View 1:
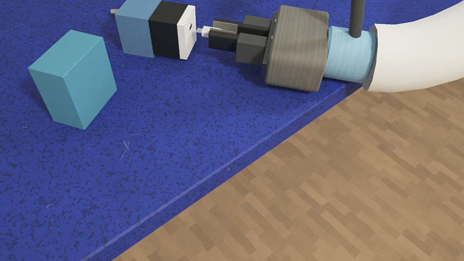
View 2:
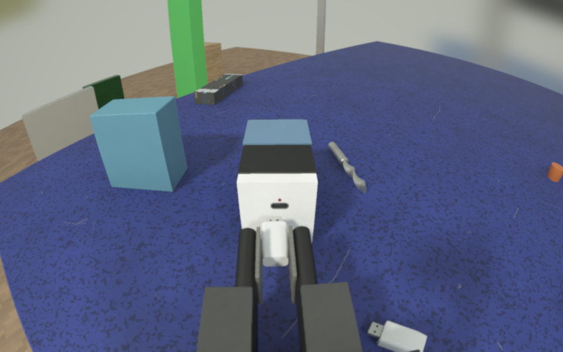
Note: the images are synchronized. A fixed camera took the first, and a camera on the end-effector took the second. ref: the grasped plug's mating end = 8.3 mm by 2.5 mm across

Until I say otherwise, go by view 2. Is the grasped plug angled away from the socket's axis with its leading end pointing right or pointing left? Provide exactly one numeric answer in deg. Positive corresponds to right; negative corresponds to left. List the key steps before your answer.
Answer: Leading end at [274, 217]
30 mm back along its center line: [275, 260]
If it were straight, that would be at [273, 259]
The difference has a component of 1.9 px right
At about 2.12 px/mm, that's 1.9 / 2.12 = 0.9 mm
Its tail end leans asin(0.9 / 30) = 2° that way, so its leading end points left
So: -2
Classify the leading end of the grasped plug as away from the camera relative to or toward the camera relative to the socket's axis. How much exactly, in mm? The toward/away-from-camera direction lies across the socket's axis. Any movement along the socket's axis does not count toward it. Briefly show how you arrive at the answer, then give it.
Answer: View 2: leading end at [274, 217], socket at [279, 205]
View 1: leading end at [197, 30], socket at [190, 27]
Let g be the gap along the axis, d the offset away from view 2's camera, and s the offset to the right in view 2
s ≈ -3.1 mm
In view 2 it looks 6.4 mm out along the axis: 0.64 g + 0.77 d + 0.01 s = 6.4
In view 1 it looks 8.1 mm out along the axis: 0.96 g + 0.15 d + 0.22 s = 8.1
Solving: g = 9.0 mm, d = 0.9 mm
So: Away, 0.9 mm
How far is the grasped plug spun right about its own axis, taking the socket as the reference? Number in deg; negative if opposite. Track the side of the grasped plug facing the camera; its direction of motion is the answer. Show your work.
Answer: Across its leading end, its midline runs from [266, 217] to [281, 217]
Matched to the socket, that would run from [266, 217] to [281, 217]
So it's rolled about 0°
So: 0
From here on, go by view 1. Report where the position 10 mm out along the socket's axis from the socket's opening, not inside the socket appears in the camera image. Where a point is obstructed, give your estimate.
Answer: [198, 28]
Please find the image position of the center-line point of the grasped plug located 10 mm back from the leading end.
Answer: [205, 31]
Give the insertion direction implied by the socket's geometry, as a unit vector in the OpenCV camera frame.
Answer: [-0.98, -0.18, 0.12]
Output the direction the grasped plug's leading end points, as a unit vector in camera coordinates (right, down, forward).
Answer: [-0.98, -0.18, 0.08]
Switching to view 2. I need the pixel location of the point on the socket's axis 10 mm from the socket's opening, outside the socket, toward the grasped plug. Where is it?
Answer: [279, 217]
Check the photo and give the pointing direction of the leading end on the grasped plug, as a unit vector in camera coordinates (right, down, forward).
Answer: [-0.04, -0.58, 0.82]
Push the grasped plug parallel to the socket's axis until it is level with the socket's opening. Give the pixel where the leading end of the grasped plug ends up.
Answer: [274, 207]
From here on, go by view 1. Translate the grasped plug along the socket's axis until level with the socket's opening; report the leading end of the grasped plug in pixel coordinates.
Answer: [189, 29]
